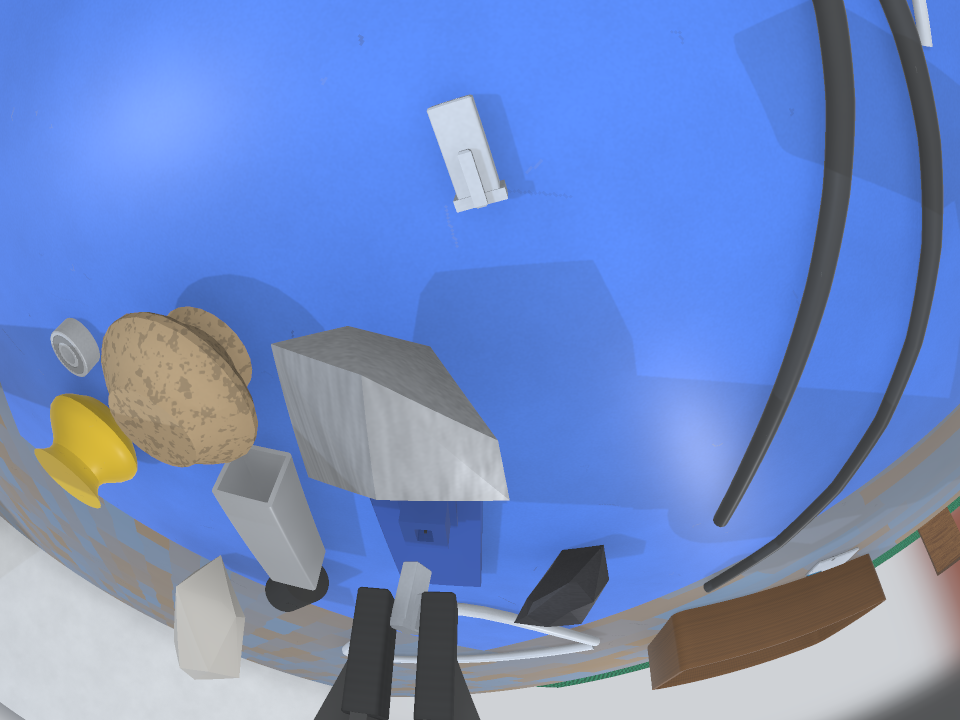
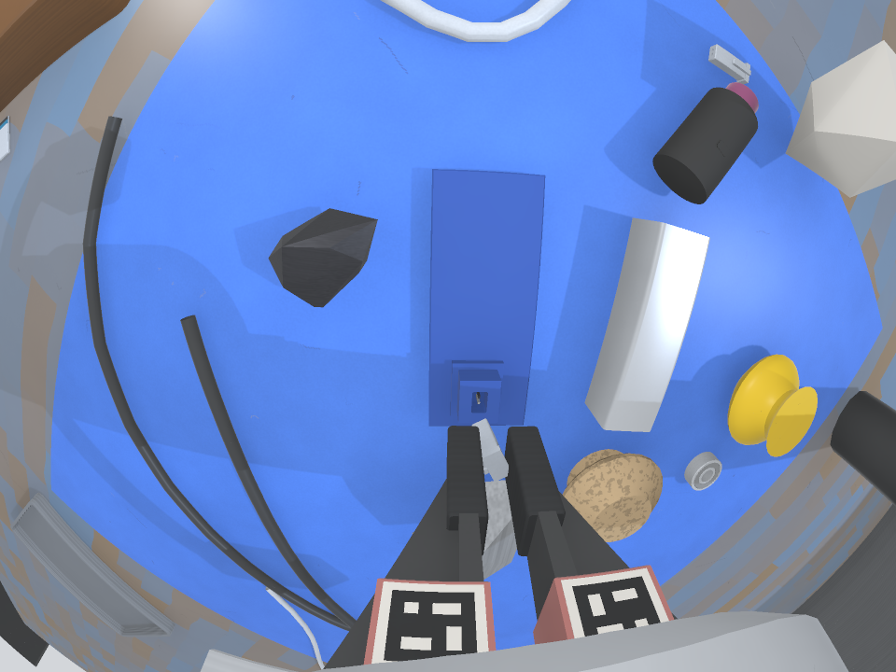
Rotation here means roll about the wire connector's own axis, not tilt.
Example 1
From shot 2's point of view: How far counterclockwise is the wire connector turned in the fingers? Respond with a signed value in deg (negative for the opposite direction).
27

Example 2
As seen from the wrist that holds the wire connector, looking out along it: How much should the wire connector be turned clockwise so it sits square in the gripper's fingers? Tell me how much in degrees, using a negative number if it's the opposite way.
27

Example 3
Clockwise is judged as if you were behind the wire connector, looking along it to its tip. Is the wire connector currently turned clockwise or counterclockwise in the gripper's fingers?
Counterclockwise
